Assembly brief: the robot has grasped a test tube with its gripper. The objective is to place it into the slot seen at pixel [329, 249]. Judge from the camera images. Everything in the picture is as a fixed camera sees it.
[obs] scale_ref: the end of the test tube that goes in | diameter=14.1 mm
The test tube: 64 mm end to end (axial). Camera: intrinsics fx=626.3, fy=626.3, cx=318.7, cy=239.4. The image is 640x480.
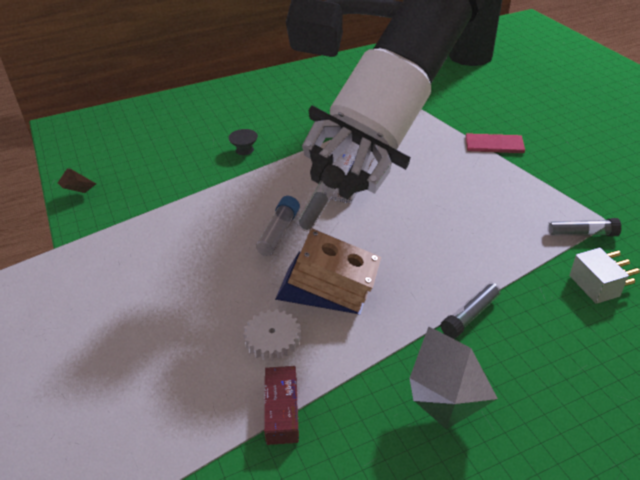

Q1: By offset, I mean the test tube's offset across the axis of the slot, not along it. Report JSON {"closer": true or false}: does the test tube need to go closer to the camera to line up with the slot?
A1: {"closer": true}
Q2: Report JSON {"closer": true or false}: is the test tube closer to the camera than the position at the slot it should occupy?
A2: {"closer": false}
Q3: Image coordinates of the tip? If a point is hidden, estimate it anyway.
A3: (304, 225)
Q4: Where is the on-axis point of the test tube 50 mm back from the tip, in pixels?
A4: (328, 185)
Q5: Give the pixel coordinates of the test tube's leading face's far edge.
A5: (306, 220)
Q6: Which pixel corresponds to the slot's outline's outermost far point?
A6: (332, 243)
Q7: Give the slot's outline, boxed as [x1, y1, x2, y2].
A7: [321, 242, 338, 256]
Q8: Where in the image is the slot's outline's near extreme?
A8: (327, 255)
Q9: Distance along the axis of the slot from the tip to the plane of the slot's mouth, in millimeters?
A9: 9.3 mm
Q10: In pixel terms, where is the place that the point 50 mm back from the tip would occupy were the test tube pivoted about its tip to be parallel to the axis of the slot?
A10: (322, 181)
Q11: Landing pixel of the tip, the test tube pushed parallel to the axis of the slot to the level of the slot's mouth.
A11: (301, 232)
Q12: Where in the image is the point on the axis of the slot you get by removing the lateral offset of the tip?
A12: (333, 242)
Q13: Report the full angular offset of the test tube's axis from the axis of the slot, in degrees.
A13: 6 degrees
